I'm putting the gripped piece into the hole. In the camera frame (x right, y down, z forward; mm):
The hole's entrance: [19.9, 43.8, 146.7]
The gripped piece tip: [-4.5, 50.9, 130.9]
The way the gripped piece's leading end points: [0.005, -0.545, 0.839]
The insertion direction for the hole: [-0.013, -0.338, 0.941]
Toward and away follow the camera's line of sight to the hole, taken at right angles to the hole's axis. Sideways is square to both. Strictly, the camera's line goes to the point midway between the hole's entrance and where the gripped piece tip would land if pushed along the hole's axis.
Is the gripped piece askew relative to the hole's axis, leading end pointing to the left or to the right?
right

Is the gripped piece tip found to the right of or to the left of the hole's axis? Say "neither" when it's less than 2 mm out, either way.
left

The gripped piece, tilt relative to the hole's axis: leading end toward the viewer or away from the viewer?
toward
